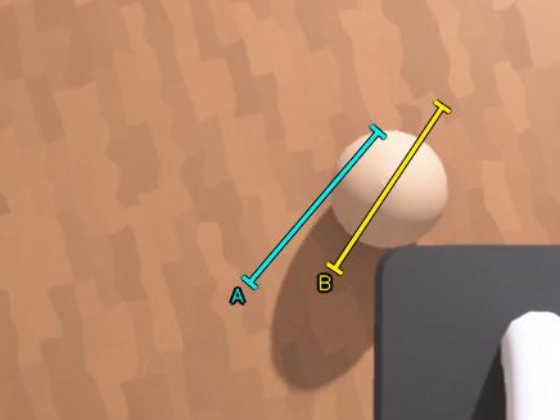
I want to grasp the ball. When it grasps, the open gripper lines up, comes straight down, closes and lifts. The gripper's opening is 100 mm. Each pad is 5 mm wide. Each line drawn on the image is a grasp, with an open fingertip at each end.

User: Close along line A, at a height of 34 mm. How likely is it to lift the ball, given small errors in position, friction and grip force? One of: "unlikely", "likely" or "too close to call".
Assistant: unlikely
